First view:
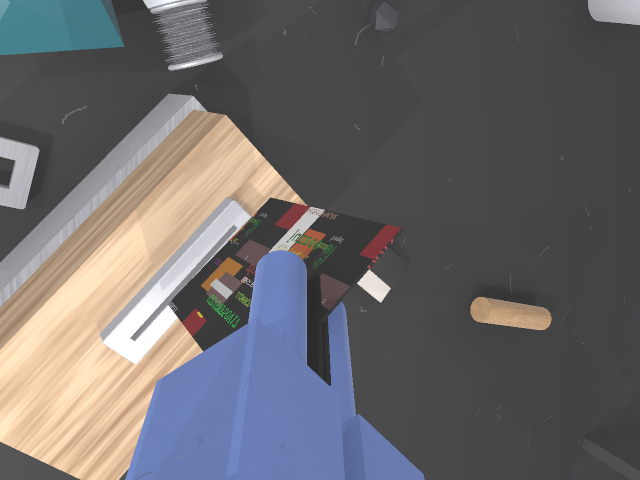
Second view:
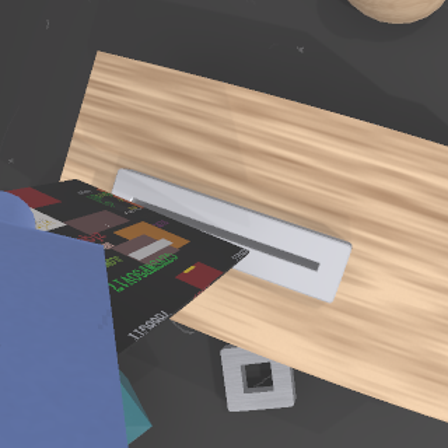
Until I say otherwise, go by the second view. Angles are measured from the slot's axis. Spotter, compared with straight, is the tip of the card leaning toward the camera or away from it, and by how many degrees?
Toward the camera, 5°
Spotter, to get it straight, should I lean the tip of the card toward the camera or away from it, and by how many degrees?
Away from the camera, 5°
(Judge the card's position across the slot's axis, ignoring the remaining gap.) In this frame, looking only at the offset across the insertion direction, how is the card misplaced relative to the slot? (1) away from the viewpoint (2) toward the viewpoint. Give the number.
1
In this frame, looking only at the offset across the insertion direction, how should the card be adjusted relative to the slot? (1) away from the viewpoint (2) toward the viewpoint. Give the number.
2
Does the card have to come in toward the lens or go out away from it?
in
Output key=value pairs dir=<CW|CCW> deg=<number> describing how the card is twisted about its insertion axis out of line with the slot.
dir=CW deg=2
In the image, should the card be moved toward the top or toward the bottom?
Bottom
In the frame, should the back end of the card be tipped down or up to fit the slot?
up
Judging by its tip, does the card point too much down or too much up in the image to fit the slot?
up
